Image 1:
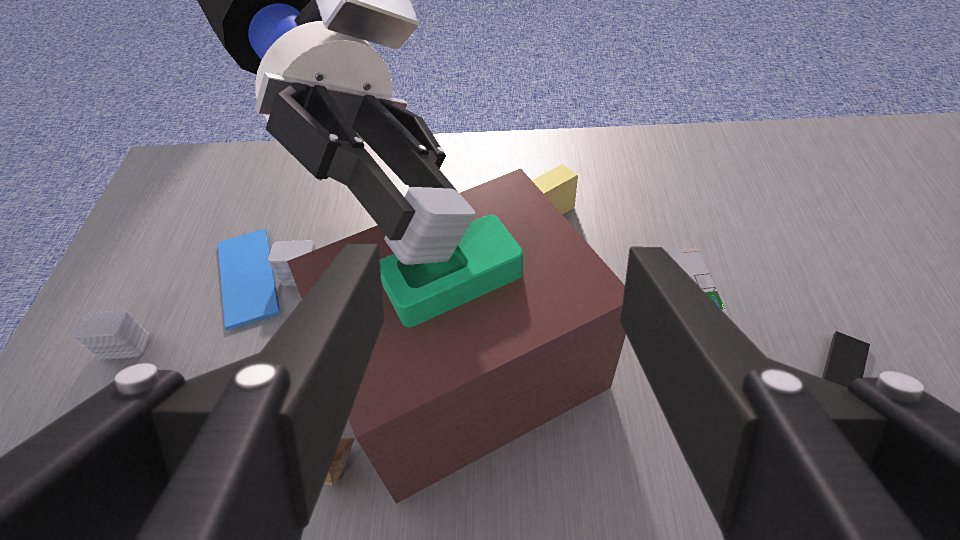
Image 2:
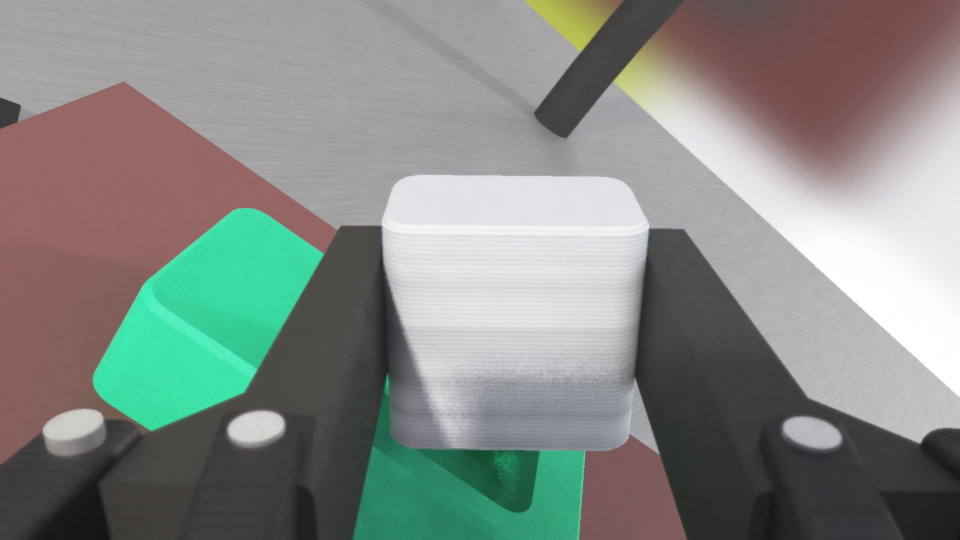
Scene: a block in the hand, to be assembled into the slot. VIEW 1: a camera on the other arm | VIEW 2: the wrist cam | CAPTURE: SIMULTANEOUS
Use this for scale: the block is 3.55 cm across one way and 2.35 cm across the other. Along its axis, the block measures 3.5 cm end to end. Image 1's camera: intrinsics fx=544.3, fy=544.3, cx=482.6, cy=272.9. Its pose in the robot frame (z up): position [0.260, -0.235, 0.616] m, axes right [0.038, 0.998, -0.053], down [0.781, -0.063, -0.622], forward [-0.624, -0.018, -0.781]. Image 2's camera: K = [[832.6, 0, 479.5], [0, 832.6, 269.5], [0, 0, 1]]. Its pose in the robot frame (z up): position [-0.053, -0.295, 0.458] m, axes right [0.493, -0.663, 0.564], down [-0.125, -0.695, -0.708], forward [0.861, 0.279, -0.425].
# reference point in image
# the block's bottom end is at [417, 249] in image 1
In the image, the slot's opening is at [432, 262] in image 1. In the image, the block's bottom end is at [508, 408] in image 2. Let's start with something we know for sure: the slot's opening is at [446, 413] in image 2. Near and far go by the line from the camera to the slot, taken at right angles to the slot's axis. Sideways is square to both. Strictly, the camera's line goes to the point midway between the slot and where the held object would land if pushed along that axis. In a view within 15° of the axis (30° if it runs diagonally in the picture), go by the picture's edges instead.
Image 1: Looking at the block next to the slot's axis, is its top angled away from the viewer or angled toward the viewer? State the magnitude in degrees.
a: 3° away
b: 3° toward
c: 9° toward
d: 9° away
d
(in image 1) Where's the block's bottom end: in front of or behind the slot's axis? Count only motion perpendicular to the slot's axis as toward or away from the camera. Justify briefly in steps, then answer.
Image 1: leading end at [417, 249], slot at [432, 262]
Image 2: leading end at [508, 408], slot at [446, 413]
Let g be the gap along the axis, d the offset away from image 1's camera, and s the offset to the right in image 1
s ≈ -6.9 mm
In image 1 it looks 8.7 mm out along the axis: 0.65 g + 0.76 d + 0.01 s = 8.7
In image 2 it looks 6.9 mm out along the axis: 0.83 g - 0.56 d + 0.02 s = 6.9
Solving: g = 10.3 mm, d = 2.7 mm
=> behind
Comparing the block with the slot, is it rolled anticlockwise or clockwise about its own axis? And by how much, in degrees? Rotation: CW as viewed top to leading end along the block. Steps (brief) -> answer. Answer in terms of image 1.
Across its leading end, its midline runs from [407, 236] to [427, 263]
Matched to the slot, that would run from [409, 236] to [424, 263]
So it's rolled about 8° anticlockwise
=> anticlockwise, 8°
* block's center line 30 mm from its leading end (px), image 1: [439, 207]
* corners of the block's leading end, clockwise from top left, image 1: [382, 237], [429, 236], [449, 261], [402, 265]
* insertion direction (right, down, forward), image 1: [0.05, 0.62, 0.78]
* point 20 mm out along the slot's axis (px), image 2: [516, 332]
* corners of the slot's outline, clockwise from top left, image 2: [375, 315], [543, 430], [528, 524], [330, 392]
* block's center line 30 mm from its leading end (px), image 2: [512, 229]
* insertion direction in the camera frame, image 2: [-0.56, 0.71, 0.43]
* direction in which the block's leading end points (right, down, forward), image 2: [-0.01, 0.92, 0.40]
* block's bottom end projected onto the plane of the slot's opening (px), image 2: [471, 449]
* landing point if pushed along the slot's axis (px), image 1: [419, 261]
